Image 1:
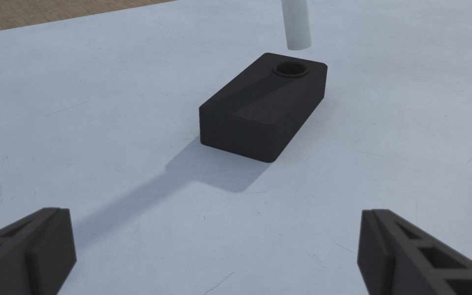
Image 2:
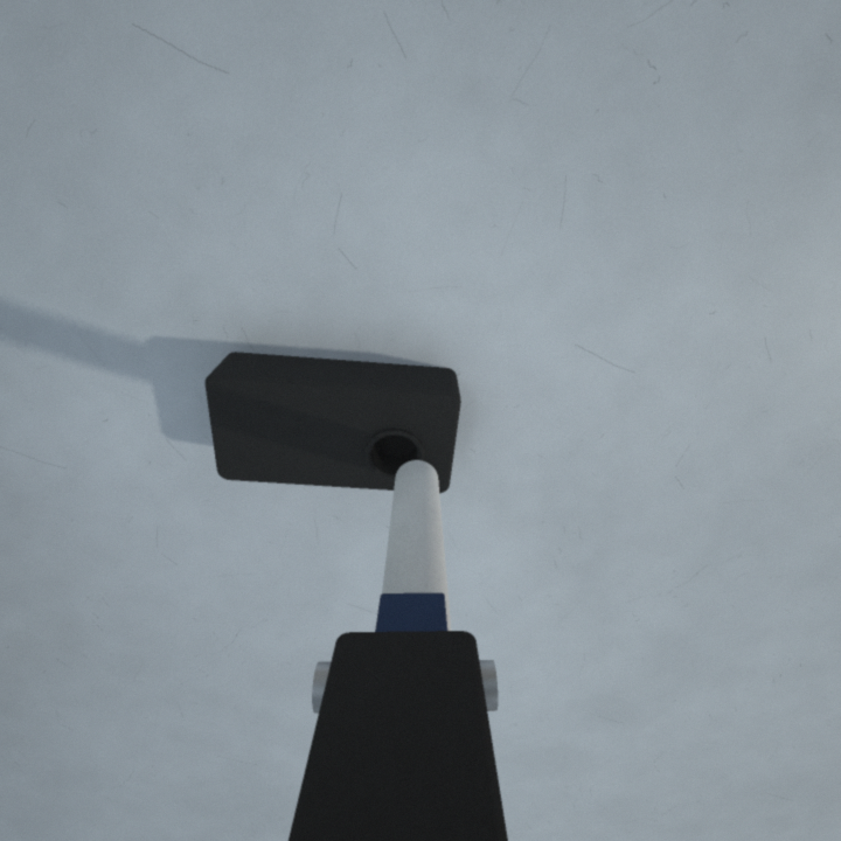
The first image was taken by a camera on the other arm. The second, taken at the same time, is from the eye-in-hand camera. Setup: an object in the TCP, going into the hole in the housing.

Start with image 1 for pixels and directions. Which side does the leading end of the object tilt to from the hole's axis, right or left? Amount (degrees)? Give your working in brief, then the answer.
Leading end at [299, 46]
20 mm back along its center line: [295, 11]
If it were straight, that would be at [302, 11]
The difference has a component of 6.9 px left
At about 1.79 px/mm, that's 6.9 / 1.79 = 3.9 mm
Its back end leans asin(3.9 / 20) = 11° that way, so its leading end points right
So: 11° right

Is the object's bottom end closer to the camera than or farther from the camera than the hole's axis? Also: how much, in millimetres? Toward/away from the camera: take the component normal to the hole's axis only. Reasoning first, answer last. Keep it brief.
Image 1: leading end at [299, 46], hole at [290, 67]
Image 2: leading end at [416, 480], hole at [394, 456]
Let g be the gap along the axis, d the offset away from image 1's camera, and s the offset to the right in image 1
s ≈ 4.2 mm
In image 1 it looks 12.8 mm out along the axis: 0.92 g + 0.39 d = 12.8
In image 2 it looks 8.0 mm across the axis (right is positive): 0.94 d + 0.33 s = 8.0
Solving: g = 10.9 mm, d = 7.0 mm
So: 7.0 mm farther

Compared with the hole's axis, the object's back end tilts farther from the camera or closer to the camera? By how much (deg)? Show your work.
If it were straight, the object would be seen about 69° from end-on
It's seen about 72° from end-on
Its back end leans 72 - 69 = 3° farther from the camera, so its leading end points closer to the camera
So: 3° farther
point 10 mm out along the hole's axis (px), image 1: [291, 51]
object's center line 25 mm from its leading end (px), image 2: [416, 515]
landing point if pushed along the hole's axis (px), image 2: [416, 462]
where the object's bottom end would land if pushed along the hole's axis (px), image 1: [298, 63]

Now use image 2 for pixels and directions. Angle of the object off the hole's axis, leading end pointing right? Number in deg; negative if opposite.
1

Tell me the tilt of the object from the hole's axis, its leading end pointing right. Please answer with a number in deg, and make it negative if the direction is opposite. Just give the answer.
1
